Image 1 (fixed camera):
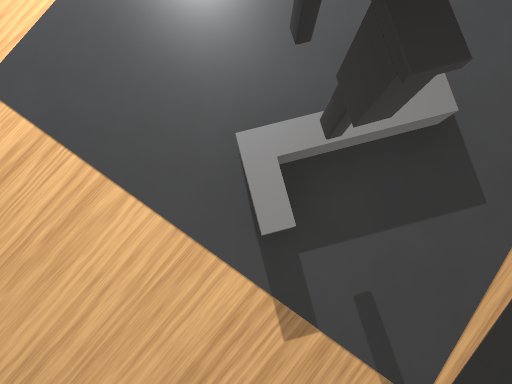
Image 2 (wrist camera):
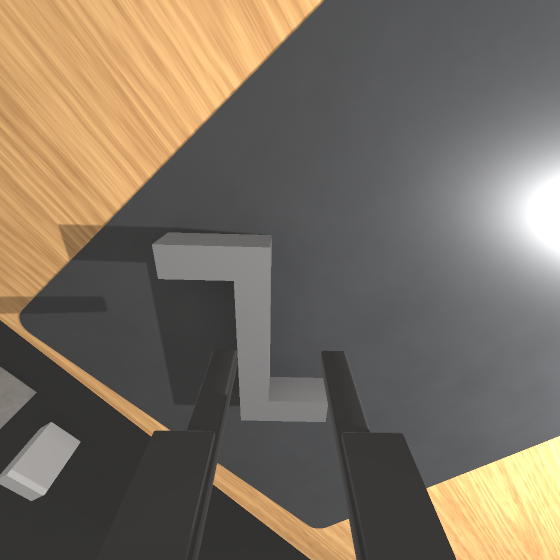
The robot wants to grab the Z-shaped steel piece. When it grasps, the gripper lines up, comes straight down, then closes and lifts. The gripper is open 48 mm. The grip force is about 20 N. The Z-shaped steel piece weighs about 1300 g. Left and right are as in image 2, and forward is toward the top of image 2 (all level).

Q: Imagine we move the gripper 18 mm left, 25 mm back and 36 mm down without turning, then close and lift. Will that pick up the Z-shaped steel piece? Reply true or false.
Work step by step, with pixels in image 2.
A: Open fingertips: (222, 350) and (287, 351)
Their height above the table: 30 mm
Way in: clear.
Between the pads: nothing. They close 3 mm short of it.
Answer: false
